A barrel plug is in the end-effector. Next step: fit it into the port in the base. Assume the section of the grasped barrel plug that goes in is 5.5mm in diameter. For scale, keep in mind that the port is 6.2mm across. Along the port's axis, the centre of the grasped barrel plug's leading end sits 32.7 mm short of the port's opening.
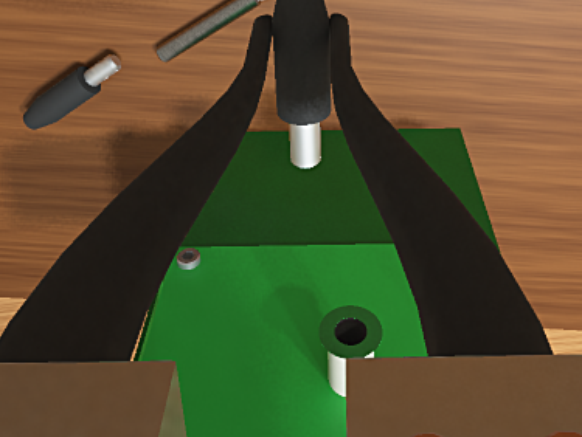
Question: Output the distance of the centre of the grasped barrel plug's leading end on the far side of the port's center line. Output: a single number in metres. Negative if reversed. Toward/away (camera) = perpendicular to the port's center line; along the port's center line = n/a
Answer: +0.0083
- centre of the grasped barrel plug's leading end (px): (305, 162)
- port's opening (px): (350, 331)
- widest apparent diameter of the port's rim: 33 px
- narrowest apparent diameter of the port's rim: 28 px
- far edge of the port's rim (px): (349, 317)
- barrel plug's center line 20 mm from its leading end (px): (302, 65)
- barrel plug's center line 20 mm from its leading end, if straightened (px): (302, 65)
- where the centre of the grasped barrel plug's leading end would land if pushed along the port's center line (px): (310, 297)
